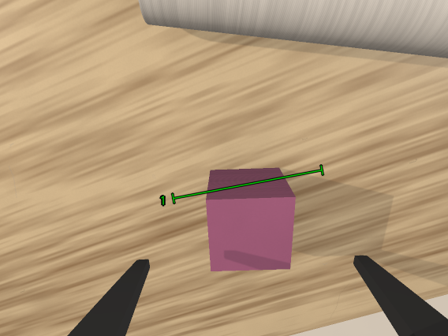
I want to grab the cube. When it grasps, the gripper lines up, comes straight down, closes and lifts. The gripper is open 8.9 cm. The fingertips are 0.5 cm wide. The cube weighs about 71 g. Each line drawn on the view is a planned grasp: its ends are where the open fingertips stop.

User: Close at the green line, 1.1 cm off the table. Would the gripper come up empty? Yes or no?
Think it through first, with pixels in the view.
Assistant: Open fingertips: (173, 198) and (321, 170)
Way in: clear.
The fingers overlap it by 3.1 cm from their tips.
Width at the pads: 4.3 cm
Once gripped, the pads press on it about 5° from head-on.
Weight: about 71 g
Center of mass: (247, 215), 1.6 cm horizontally from the middle of where it's gripped
The pads can hold that.
Answer: No
